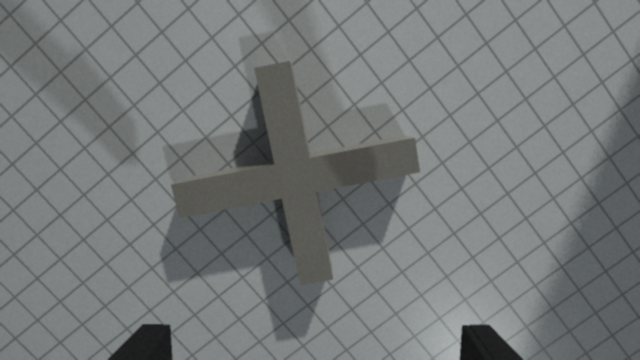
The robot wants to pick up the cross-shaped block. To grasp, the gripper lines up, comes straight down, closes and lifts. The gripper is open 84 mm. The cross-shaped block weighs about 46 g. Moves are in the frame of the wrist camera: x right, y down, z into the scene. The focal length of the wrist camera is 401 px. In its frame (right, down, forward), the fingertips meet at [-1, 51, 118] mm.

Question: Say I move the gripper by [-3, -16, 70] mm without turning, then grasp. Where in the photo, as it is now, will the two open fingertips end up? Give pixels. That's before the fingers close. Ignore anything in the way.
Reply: [221, 254] and [401, 255]

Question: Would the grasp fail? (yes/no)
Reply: no

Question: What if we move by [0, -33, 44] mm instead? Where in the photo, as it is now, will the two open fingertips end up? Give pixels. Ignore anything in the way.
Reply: [213, 223] and [421, 224]
